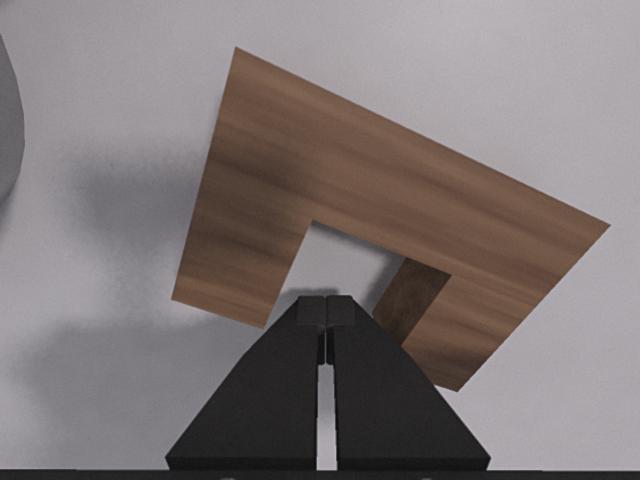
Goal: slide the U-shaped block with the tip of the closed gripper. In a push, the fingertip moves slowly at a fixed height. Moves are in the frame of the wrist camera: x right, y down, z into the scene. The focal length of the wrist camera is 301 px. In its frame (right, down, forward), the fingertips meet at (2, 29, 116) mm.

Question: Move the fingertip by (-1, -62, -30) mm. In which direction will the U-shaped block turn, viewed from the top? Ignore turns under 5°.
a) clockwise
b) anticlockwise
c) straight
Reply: a

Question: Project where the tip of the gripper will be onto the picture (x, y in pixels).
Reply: (322, 125)

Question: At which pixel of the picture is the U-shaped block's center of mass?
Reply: (375, 229)
